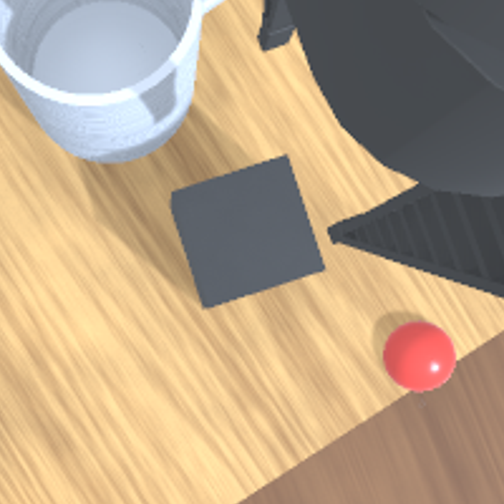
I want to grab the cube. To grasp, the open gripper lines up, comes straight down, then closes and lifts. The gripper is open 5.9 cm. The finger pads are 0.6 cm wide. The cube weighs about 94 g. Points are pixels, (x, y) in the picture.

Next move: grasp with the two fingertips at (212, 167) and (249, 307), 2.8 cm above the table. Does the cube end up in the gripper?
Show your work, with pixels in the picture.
Way in: clear.
The fingers overlap it by 1.9 cm from their tips.
Width at the pads: 4.7 cm
Once gripped, the pads press on it head-on.
Weight: about 94 g
Center of mass: (242, 237), 0.5 cm horizontally from the middle of where it's gripped
The pads can hold that.
Answer: Yes.
